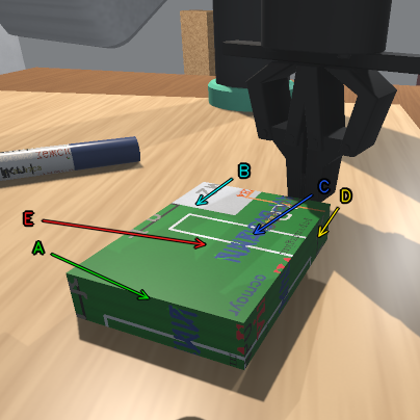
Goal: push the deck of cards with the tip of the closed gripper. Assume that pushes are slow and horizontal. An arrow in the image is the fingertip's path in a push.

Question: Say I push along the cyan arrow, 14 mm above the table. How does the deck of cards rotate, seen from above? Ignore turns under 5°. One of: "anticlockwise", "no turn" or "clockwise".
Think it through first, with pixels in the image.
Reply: The push goes from (231, 179) to (197, 204).
In the image, it goes mostly left.
The center of mass is at (219, 253). Projected to the push's height, it's at (218, 242).
The push's line passes above the center of mass.
Pushing left, above the center of mass, turns it counterclockwise.
Answer: anticlockwise
